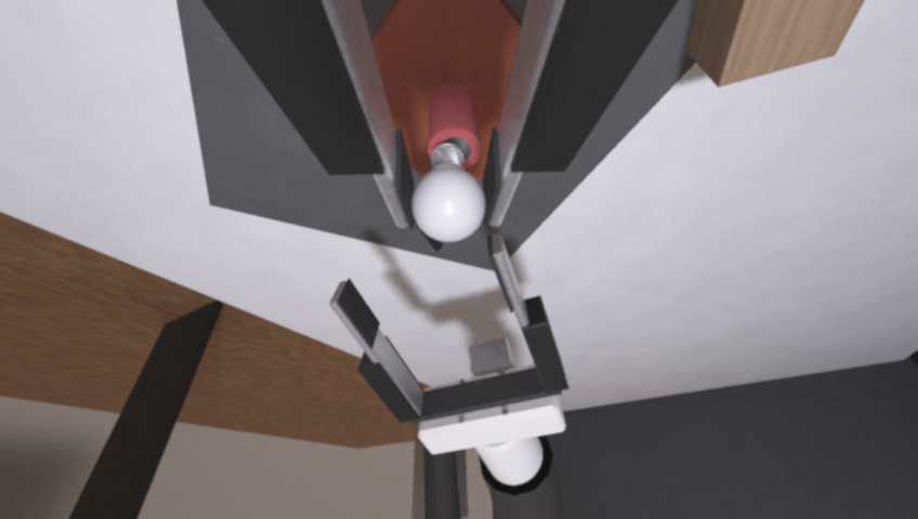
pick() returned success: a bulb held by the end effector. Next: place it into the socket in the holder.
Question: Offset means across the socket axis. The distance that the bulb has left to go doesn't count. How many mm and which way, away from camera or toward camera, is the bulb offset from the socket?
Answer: 5.8 mm toward the camera.
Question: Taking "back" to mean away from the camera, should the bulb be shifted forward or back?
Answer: back
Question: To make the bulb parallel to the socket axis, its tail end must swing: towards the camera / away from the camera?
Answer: away
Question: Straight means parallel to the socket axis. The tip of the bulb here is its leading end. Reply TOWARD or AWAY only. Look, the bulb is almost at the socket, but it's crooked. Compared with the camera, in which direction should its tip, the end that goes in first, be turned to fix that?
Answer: TOWARD
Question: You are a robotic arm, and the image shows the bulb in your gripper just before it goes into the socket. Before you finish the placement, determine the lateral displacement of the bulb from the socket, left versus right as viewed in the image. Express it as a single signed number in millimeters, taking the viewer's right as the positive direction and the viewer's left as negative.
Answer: -3.8 mm
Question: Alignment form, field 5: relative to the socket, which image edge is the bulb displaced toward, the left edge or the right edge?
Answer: Left edge
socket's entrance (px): (454, 151)
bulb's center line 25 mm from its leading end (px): (448, 187)
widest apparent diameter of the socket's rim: 33 px
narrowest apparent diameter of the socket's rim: 27 px
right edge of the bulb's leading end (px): (462, 156)
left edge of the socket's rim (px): (437, 151)
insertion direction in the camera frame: [-0.03, -0.81, 0.58]
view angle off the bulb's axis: 34 degrees
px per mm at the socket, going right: 1.8
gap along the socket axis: 11.7 mm
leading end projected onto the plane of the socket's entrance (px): (447, 142)
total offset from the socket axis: 6.9 mm
